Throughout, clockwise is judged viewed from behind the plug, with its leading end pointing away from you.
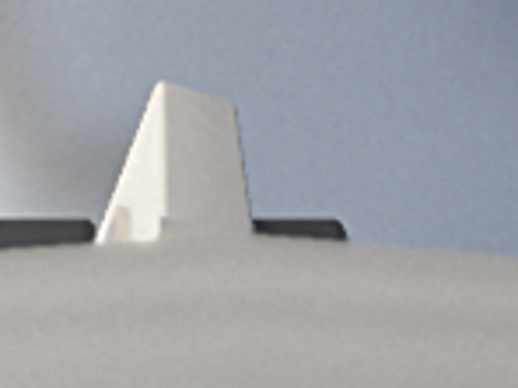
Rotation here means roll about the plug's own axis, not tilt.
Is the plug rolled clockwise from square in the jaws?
yes
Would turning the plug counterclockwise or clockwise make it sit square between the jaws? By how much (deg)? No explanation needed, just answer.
counterclockwise, 19°
